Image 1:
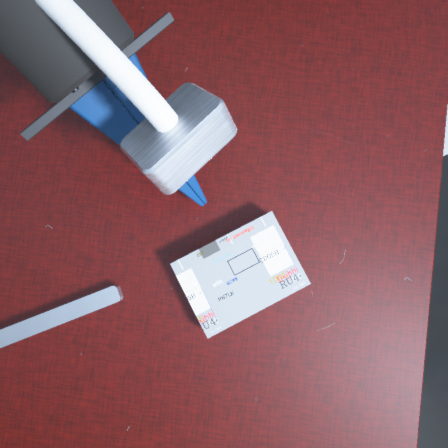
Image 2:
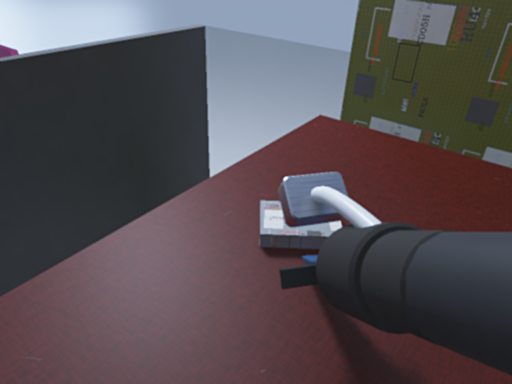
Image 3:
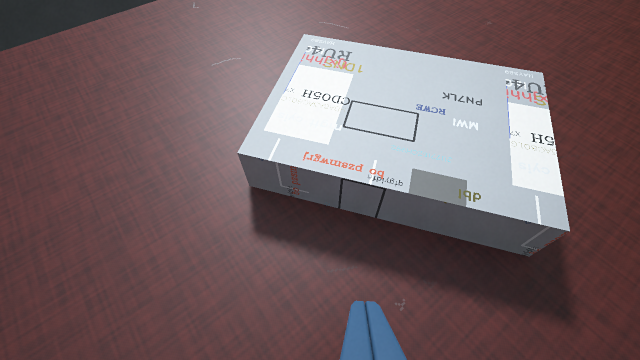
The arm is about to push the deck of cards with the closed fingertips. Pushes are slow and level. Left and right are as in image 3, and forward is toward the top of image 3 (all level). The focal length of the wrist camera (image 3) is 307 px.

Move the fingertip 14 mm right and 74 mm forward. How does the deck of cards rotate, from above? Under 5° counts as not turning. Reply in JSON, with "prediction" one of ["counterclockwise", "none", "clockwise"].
{"prediction": "clockwise"}
